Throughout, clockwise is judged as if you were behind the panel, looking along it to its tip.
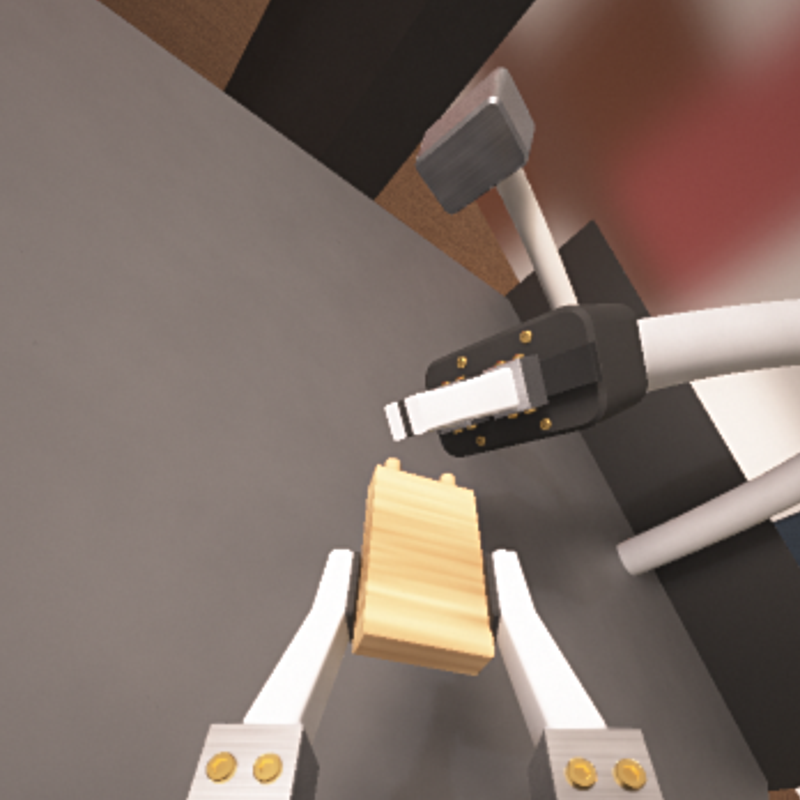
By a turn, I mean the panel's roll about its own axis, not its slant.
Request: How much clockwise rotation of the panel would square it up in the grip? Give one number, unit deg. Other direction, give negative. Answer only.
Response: -20
